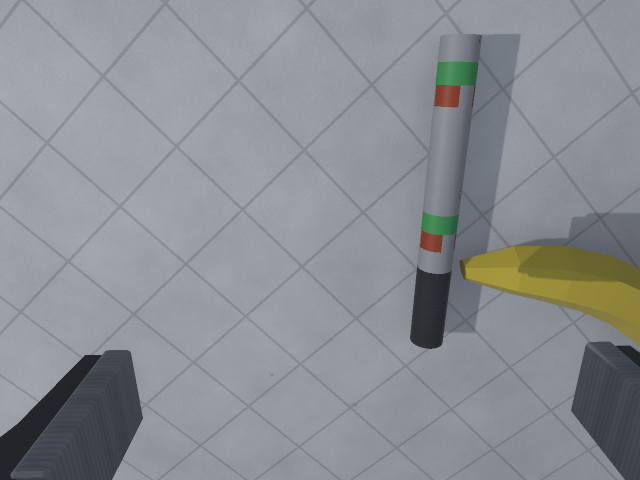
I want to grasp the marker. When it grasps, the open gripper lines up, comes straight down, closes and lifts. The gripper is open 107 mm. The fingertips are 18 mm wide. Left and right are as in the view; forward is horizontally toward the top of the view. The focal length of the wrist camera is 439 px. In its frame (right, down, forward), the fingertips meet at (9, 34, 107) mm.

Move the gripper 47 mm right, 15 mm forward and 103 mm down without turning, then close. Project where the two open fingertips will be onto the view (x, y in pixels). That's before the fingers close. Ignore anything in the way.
(323, 209) and (559, 206)

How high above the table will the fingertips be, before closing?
8 mm

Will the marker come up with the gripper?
Yes.

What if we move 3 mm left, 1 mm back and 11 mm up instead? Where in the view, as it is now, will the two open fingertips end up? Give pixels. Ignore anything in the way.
(104, 422) and (589, 413)

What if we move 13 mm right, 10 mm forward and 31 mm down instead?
(215, 289) and (569, 284)

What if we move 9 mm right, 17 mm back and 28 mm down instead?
(206, 372) and (543, 366)
